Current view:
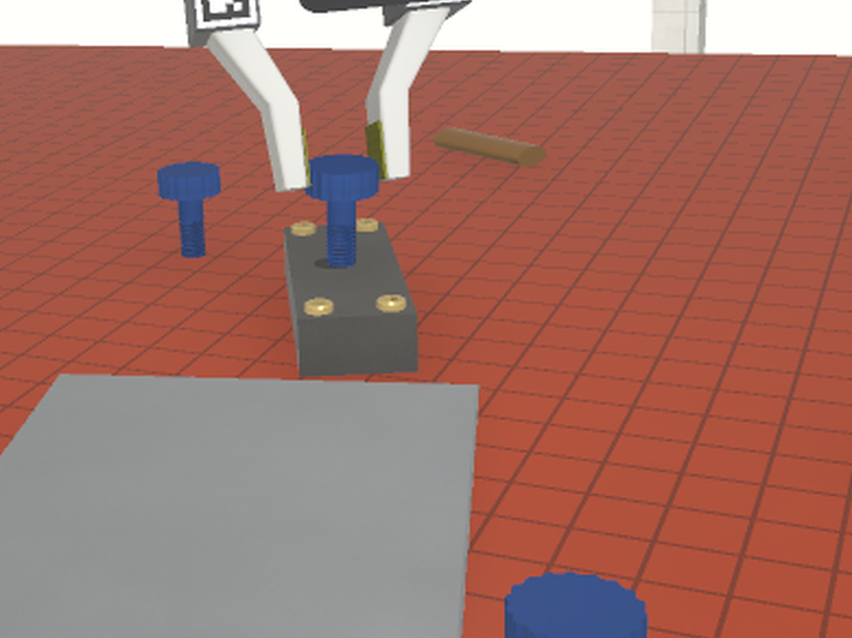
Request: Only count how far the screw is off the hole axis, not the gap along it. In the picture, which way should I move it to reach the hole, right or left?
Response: left

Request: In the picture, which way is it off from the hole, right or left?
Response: right

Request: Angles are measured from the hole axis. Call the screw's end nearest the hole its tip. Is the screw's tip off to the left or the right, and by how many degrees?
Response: The left, 1.8°

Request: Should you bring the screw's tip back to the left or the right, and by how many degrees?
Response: The right, 1.8°
